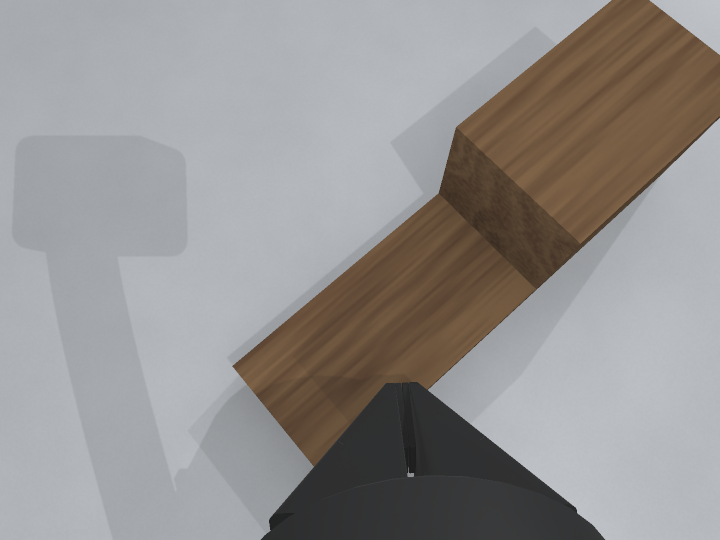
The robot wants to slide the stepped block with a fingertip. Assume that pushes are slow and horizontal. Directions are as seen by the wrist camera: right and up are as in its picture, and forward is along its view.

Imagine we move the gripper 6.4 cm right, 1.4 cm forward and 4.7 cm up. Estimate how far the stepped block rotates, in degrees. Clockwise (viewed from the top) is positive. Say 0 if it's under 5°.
-16
